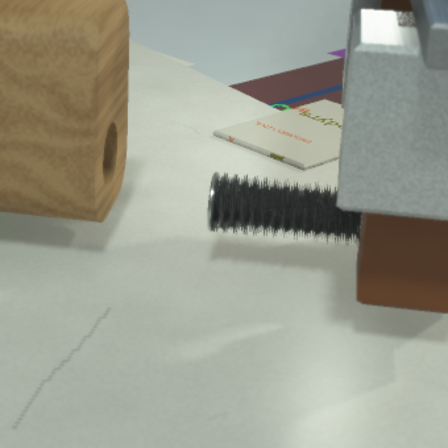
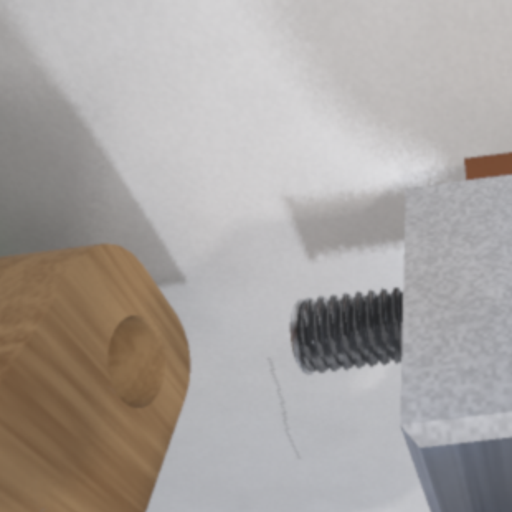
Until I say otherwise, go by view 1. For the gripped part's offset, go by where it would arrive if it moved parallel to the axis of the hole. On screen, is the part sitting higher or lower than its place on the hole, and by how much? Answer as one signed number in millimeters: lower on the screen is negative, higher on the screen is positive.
-7.1 mm
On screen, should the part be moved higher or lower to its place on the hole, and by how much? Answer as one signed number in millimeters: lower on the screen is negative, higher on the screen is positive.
+7.1 mm
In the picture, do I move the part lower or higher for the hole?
Move it higher in the picture.
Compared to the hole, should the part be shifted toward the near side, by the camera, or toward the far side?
Toward the far side, 2.6 mm.
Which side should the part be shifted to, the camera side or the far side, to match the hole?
The far side, 2.6 mm.
